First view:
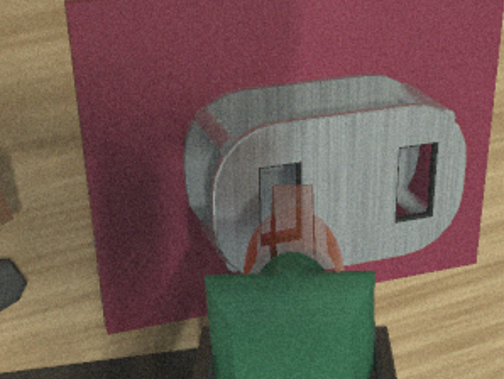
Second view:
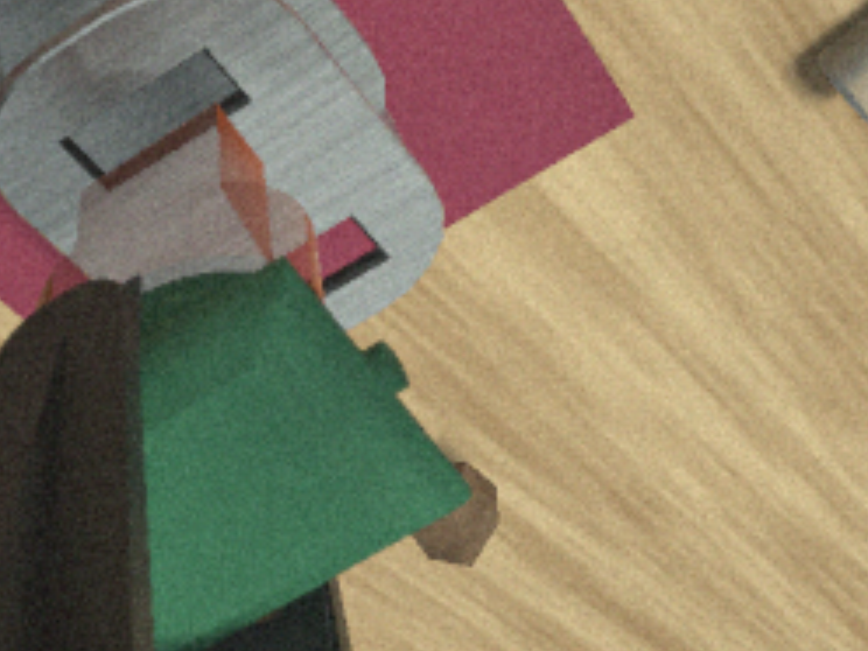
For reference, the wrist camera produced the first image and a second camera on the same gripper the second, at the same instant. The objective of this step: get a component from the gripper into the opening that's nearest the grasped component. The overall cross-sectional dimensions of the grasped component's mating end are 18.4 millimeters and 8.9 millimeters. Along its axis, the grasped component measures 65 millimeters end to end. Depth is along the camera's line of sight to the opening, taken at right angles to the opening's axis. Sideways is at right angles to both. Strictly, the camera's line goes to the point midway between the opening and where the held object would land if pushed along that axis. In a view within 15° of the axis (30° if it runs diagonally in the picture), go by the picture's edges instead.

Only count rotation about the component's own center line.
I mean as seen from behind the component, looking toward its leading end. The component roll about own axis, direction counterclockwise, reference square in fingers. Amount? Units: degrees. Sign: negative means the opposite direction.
2
